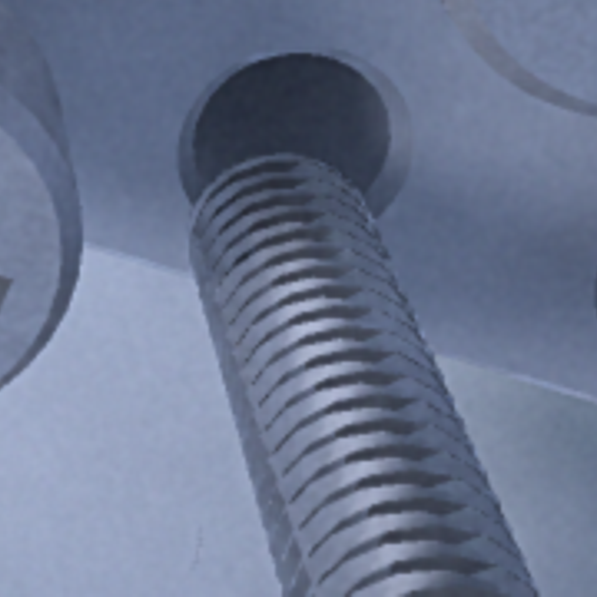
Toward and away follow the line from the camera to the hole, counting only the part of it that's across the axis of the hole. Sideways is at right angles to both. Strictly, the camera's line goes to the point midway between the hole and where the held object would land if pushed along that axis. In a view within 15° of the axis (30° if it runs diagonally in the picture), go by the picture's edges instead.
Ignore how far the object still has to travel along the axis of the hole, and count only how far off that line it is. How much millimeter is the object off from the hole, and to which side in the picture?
5.0 mm to the left
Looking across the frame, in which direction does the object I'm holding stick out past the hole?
To the left.
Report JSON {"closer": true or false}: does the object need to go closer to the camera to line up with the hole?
{"closer": true}
